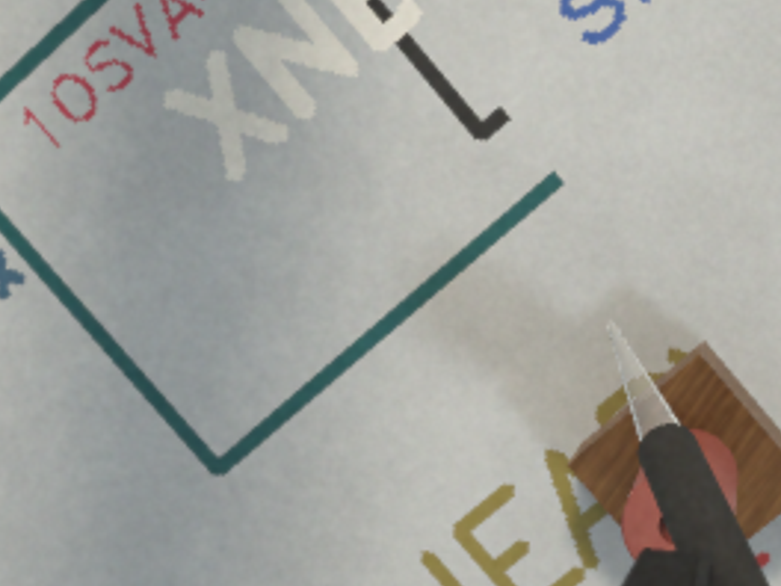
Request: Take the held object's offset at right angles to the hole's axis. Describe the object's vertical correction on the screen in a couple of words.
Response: Move it down

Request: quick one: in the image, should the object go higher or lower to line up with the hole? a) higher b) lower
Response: b

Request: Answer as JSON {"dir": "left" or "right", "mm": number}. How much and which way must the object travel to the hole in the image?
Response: {"dir": "right", "mm": 6.6}

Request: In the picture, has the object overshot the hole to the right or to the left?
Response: It has overshot to the left.

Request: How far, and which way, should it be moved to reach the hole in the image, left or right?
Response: 6.6 mm right

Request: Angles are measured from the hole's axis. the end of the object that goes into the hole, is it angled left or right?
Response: left

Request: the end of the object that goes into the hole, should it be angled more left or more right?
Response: right

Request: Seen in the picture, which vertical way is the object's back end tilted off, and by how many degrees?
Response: Down, 18.4°

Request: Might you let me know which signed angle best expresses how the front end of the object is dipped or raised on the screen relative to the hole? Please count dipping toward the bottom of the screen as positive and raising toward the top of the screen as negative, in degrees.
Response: -18.4°

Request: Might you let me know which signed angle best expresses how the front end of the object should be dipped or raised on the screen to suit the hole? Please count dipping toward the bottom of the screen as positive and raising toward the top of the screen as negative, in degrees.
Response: +18.4°
